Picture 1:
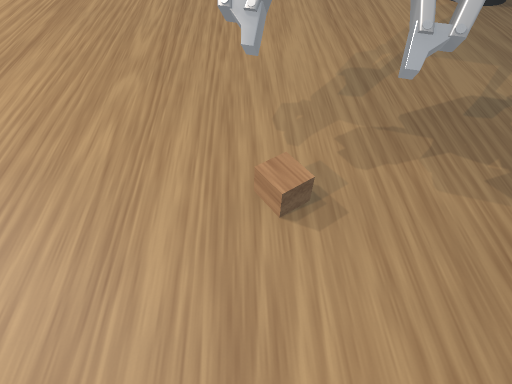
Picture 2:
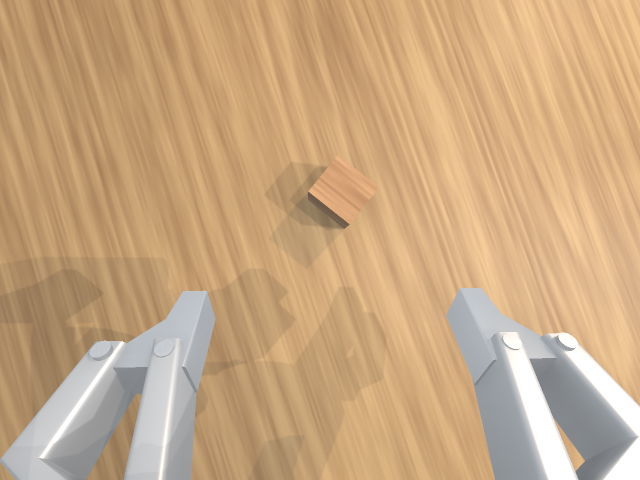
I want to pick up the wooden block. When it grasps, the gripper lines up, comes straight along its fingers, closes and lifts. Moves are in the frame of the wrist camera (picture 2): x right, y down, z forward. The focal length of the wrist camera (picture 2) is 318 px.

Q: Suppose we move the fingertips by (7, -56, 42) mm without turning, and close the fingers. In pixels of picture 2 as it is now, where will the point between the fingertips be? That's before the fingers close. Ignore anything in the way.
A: (346, 162)

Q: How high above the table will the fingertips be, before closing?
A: 23 mm

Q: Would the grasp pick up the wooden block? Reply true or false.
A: false

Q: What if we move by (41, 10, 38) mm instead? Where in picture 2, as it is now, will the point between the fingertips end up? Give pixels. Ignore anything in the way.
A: (424, 310)

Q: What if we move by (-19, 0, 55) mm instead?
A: (290, 282)
